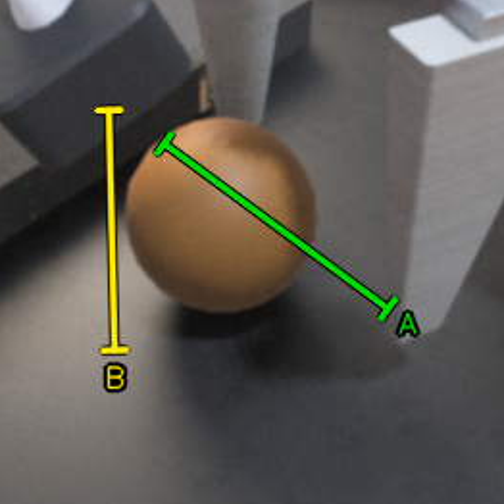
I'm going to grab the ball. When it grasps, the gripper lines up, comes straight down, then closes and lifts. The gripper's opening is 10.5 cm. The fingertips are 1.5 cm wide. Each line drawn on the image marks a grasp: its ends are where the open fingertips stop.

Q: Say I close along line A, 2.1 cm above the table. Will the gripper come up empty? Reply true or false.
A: false
